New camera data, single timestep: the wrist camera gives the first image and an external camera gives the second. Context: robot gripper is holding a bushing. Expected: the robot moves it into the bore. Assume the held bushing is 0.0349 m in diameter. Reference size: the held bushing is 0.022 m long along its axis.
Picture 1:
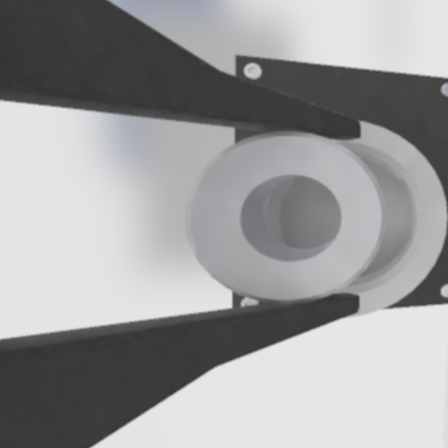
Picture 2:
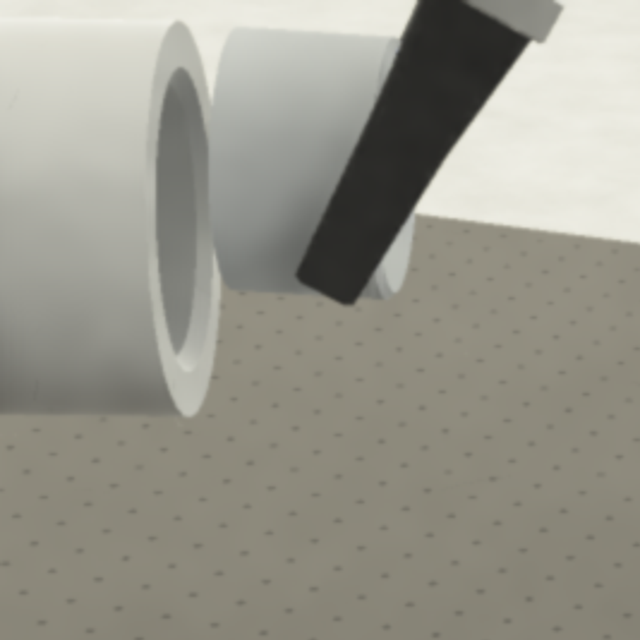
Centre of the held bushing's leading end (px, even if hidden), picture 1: [305, 213]
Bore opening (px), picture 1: [345, 218]
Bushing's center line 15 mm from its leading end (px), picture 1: [297, 216]
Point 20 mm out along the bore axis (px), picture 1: [338, 219]
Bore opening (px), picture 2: [185, 220]
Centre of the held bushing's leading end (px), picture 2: [236, 159]
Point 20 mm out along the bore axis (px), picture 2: [336, 222]
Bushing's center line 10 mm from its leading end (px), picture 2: [312, 163]
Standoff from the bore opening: 7.1 mm
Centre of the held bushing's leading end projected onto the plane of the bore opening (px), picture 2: [182, 158]
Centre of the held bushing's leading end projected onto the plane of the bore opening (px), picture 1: [309, 213]
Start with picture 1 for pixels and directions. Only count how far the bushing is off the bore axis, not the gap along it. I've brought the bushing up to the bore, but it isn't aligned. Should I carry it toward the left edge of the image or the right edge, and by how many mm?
The right edge, 8.2 mm
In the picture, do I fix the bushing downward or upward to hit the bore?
Fix it downward in the picture.
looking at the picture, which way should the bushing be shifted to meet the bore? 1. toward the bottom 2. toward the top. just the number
1
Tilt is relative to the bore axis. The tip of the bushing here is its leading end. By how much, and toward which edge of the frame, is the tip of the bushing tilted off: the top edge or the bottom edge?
3° toward the top edge
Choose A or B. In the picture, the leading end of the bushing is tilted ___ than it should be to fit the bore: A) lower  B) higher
B
